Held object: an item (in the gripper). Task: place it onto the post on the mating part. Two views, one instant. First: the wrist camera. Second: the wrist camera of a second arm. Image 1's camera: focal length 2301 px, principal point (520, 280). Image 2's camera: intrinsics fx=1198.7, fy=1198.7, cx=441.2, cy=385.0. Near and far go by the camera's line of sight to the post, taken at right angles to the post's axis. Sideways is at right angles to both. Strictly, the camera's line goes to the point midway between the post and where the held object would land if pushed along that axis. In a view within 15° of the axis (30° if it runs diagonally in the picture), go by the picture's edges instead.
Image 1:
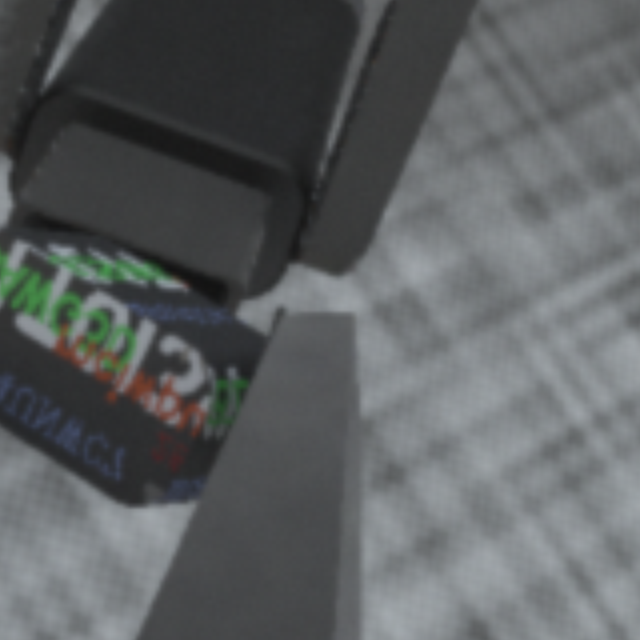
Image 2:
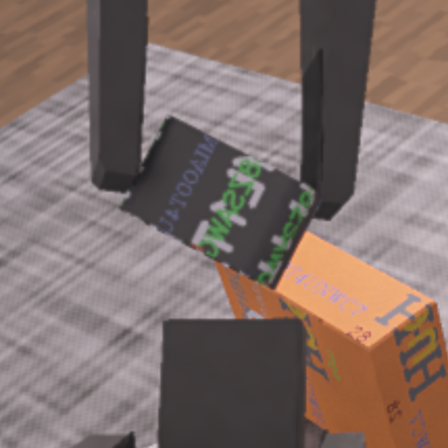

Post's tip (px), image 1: (117, 282)
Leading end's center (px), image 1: (166, 364)
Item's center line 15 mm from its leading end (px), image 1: (58, 363)
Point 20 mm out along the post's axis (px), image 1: (71, 380)
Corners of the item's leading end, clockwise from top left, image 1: (80, 221), (327, 370), (256, 513), (15, 359)
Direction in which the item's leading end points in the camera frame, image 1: [0.36, 0.04, 0.93]
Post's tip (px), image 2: (236, 325)
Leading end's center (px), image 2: (197, 250)
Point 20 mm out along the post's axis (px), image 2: (240, 194)
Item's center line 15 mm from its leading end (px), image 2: (245, 158)
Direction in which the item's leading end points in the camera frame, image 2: [-0.46, 0.89, 0.02]
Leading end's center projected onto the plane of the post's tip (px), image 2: (194, 326)
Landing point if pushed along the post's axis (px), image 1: (187, 310)

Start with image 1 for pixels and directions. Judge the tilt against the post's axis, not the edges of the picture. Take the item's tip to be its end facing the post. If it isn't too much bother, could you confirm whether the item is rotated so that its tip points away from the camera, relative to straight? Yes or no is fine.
Yes

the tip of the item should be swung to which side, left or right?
left

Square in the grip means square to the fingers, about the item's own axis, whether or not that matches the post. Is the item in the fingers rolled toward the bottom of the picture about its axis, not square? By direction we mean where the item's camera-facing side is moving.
Yes

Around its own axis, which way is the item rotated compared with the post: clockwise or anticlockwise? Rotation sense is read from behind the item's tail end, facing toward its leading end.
Clockwise

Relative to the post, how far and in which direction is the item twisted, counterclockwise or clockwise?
It's twisted 2° clockwise.

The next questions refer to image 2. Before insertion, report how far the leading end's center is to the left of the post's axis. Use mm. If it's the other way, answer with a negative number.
5.9

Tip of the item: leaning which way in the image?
Left
